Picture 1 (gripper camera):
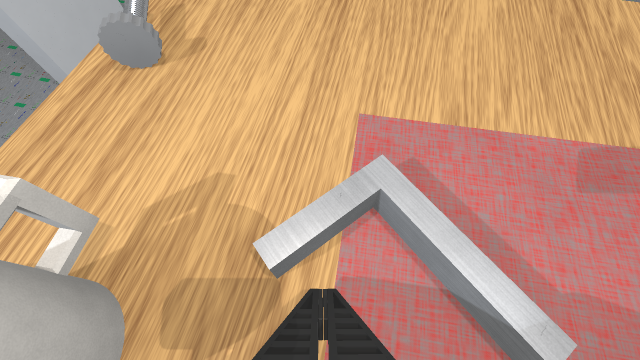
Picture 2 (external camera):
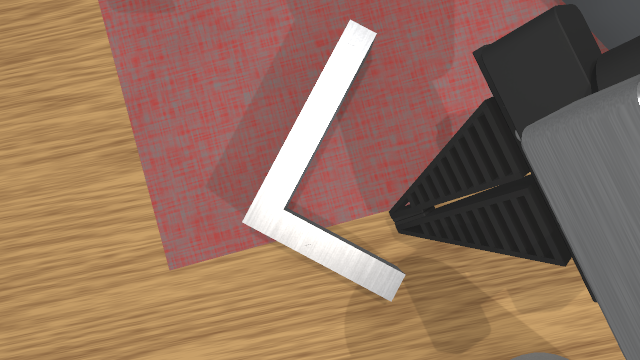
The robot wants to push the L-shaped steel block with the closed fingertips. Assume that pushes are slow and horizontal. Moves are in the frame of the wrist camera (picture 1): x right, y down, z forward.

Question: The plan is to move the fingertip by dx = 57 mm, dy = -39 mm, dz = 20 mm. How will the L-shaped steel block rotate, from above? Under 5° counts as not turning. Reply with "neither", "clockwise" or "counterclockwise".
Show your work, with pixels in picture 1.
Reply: The push goes from (322, 298) to (430, 209).
In picture 1, it goes mostly right.
The center of mass is at (395, 240).
The push's line passes through the center of mass.
Pushing right, through the center of mass, slides it with almost no turn.
Answer: neither

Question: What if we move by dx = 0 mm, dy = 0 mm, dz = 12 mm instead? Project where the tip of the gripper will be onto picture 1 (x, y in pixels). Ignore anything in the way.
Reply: (322, 288)

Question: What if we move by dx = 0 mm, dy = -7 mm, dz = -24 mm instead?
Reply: (323, 306)
